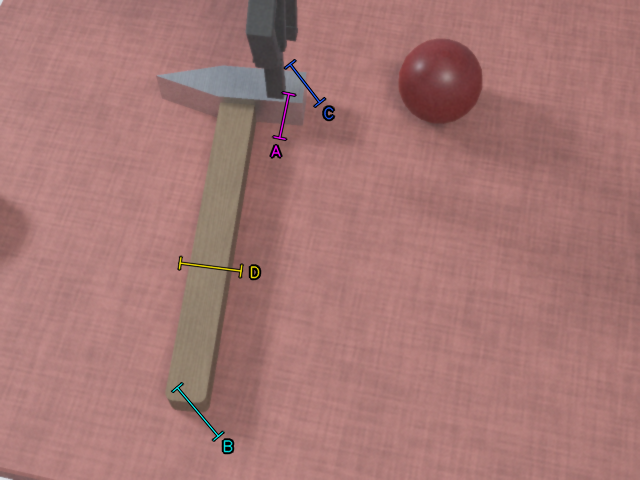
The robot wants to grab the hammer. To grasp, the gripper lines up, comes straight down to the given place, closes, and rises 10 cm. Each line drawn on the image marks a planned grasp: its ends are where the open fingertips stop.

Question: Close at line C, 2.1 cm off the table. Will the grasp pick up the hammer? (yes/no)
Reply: no
